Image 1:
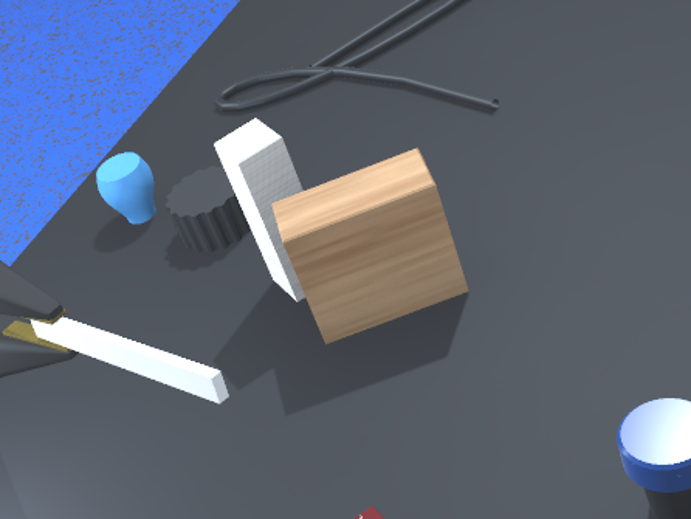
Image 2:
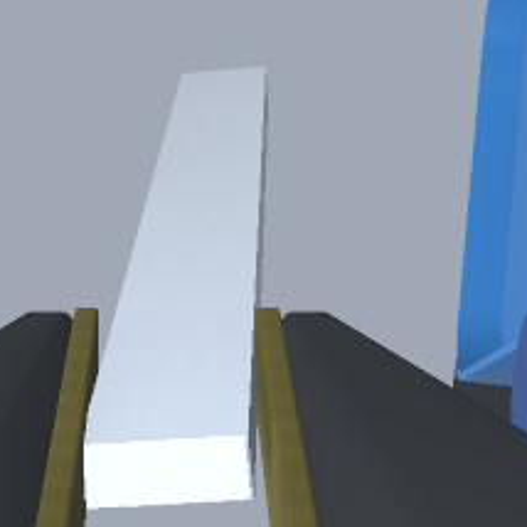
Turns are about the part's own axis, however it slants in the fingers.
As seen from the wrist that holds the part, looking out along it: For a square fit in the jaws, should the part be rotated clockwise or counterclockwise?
Clockwise

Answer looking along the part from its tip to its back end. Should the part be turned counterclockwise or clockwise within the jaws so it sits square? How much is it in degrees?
6° counterclockwise

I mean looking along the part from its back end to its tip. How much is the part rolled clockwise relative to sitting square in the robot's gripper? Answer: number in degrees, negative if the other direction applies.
-6

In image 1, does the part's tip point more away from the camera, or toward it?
Toward

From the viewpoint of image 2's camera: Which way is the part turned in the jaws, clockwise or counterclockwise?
Counterclockwise
